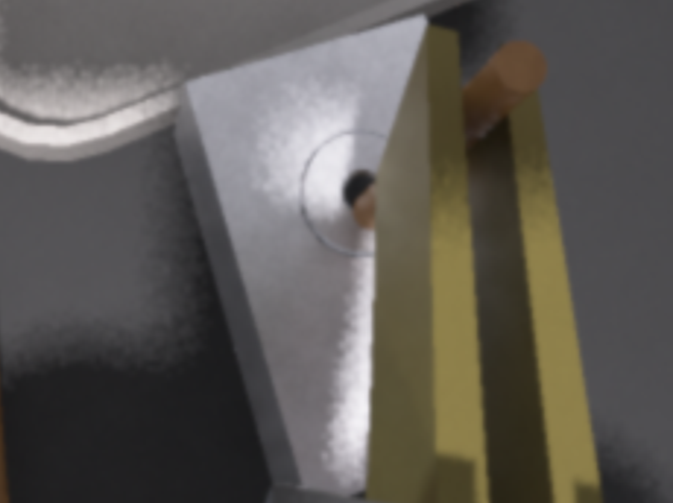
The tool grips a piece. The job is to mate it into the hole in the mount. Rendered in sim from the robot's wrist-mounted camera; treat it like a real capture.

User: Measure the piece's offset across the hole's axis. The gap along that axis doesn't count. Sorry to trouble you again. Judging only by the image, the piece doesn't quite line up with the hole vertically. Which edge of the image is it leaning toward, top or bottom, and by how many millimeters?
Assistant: Bottom, 3 mm
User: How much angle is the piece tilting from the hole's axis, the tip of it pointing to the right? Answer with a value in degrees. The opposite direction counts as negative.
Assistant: 0
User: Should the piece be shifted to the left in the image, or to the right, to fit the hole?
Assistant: It should be shifted to the left.
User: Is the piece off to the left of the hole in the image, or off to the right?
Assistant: It's off to the right.
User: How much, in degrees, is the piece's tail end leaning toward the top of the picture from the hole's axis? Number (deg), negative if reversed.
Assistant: 0
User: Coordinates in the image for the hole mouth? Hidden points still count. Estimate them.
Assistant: (362, 191)
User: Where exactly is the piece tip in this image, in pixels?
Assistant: (369, 211)
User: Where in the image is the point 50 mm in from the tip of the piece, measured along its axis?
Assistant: (466, 118)
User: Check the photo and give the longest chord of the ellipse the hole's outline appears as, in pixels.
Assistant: 37 px
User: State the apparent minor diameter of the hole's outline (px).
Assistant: 35 px
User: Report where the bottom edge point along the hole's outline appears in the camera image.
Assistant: (362, 209)
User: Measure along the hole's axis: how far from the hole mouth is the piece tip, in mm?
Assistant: Unclear when looking along the axis: probably 0 to 7 mm. A look from the side would settle it.
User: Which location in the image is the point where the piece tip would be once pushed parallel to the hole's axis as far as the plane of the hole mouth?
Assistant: (369, 212)
